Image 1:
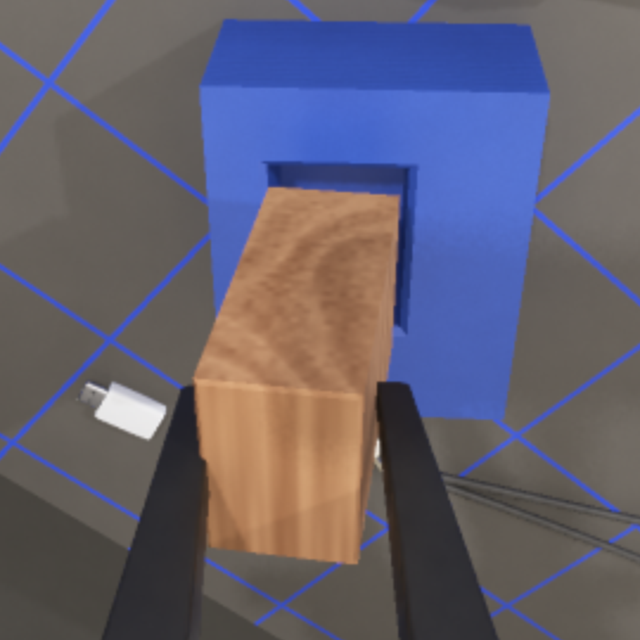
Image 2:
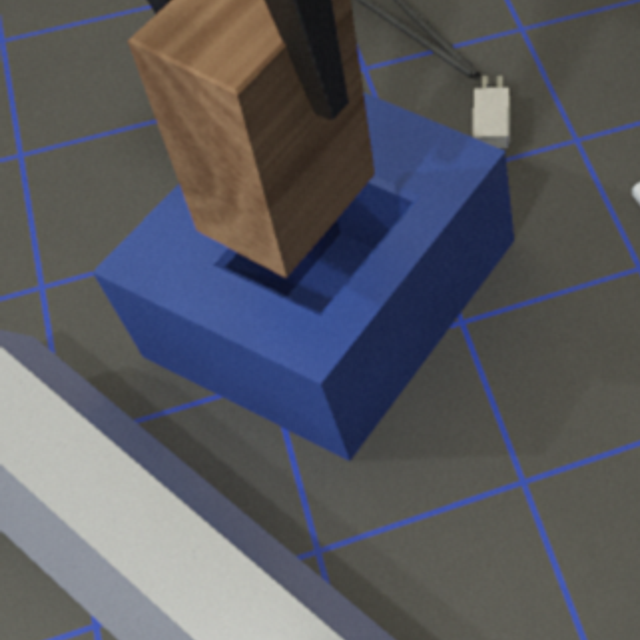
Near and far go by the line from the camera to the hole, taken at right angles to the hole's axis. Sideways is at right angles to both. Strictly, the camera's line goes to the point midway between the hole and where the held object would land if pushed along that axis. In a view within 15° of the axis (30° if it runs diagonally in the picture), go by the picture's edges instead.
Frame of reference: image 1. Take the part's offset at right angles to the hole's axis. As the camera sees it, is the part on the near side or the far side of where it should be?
the near side
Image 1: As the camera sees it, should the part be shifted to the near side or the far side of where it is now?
the far side
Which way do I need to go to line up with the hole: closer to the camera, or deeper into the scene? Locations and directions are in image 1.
Deeper into the scene.
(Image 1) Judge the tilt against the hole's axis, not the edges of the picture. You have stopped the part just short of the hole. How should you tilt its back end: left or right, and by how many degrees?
Right, 5.3°
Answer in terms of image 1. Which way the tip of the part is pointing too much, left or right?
It points too much to the right.
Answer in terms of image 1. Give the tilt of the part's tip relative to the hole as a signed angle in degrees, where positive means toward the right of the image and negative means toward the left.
+5.3°
